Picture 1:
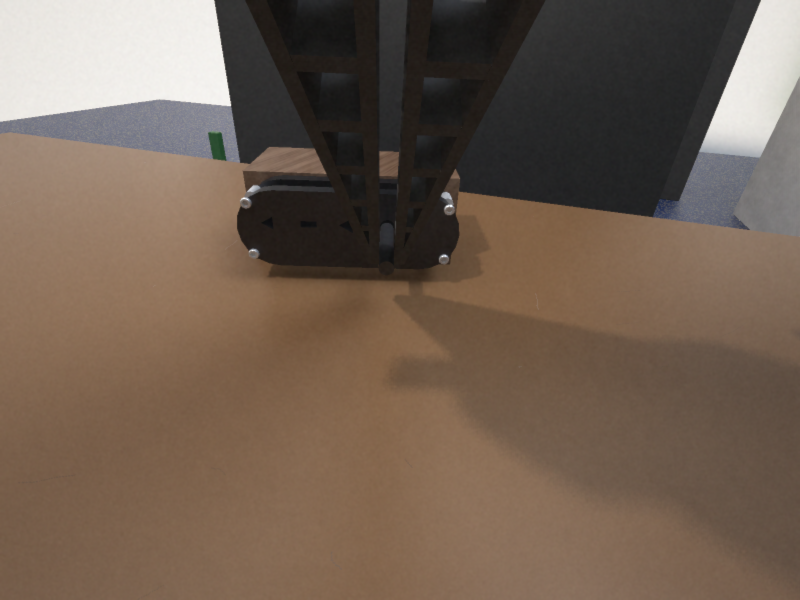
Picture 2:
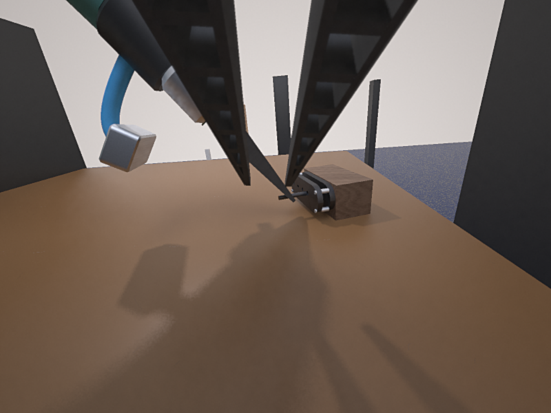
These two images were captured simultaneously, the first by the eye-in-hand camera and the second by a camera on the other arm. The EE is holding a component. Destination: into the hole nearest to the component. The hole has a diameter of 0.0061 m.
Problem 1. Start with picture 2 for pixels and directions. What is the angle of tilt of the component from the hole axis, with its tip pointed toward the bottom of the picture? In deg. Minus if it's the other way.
-0.1
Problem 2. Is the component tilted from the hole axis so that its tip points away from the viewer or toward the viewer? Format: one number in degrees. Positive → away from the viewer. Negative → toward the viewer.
0.4
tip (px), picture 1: (386, 228)
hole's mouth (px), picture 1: (387, 227)
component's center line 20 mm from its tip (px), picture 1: (386, 249)
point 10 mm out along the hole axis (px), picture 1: (387, 236)
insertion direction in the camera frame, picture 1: [-0.02, -0.53, 0.85]
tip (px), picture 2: (306, 193)
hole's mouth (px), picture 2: (307, 193)
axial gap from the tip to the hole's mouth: 2 mm
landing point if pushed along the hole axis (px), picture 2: (307, 193)
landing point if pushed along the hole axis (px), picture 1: (386, 227)
